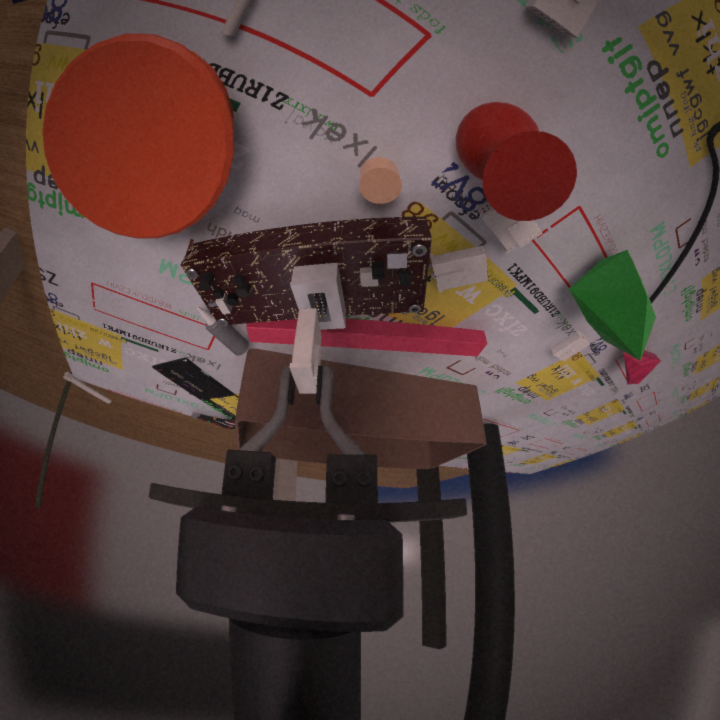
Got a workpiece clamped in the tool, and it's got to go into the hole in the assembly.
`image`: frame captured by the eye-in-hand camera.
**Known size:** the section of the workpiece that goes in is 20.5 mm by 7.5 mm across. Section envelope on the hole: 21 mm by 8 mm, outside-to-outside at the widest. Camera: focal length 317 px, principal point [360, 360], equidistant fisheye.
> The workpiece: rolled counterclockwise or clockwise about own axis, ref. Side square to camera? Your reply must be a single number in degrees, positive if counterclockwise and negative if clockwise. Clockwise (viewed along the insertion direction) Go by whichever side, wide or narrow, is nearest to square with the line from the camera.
11
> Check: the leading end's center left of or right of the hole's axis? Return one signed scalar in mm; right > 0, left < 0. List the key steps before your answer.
Leading end at [310, 323], hole at [319, 308]
Gap along the axis ≈ 12.3 mm
Pushed straight in, it lands at [313, 302]
Its miss has a component of 7.4 px left
Scale that way ≈ 2.14 px/mm
Offset = 7.4 / 2.14 = 3.5 mm
So: -3.5
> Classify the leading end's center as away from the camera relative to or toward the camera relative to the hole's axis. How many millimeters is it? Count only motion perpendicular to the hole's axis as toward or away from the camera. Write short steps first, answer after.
Leading end at [310, 323], hole at [319, 308]
Gap along the axis ≈ 12.3 mm
Pushed straight in, it lands at [313, 302]
Its miss has a component of 5.4 px toward the camera
Scale that way ≈ 1.4 px/mm
Offset = 5.4 / 1.4 = 3.9 mm
So: toward, 3.9 mm
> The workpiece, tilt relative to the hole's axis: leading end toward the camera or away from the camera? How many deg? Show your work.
If it were straight, the workpiece would be seen about 53° from end-on
It's seen about 53° from end-on
Its tail end leans 53 - 53 = 0°
So: 0°
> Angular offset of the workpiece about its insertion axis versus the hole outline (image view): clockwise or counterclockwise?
clockwise
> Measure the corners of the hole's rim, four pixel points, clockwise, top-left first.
[306, 293], [324, 292], [331, 321], [315, 322]
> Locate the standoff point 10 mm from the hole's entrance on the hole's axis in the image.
[318, 325]
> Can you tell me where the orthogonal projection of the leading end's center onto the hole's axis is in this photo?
[318, 329]
